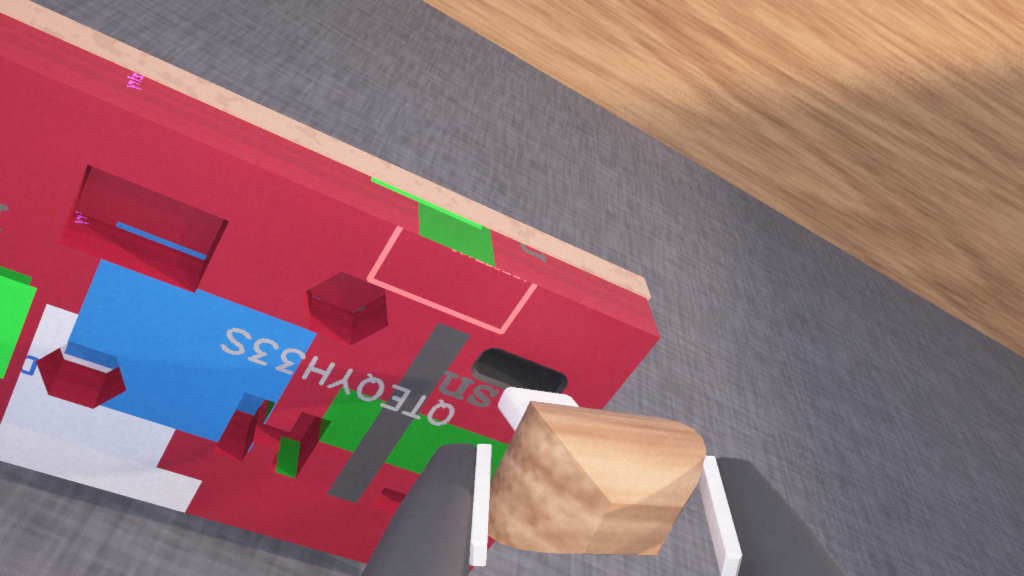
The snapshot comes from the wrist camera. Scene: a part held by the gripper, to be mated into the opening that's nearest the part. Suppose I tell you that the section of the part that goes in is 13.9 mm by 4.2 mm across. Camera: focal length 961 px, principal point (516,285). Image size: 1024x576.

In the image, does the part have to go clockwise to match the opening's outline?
Yes.
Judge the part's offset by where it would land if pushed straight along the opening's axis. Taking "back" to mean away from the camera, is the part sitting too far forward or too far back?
too far forward
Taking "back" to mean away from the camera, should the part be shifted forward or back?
back
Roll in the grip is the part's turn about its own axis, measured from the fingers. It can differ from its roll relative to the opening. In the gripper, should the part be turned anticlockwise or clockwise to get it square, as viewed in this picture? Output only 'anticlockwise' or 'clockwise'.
anticlockwise
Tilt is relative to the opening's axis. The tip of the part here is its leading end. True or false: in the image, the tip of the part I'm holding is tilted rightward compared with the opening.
False
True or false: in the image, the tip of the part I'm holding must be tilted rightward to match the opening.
True
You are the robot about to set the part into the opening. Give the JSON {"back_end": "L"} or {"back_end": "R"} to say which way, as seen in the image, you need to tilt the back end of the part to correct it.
{"back_end": "L"}
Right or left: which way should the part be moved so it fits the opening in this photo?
left
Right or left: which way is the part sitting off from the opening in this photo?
right
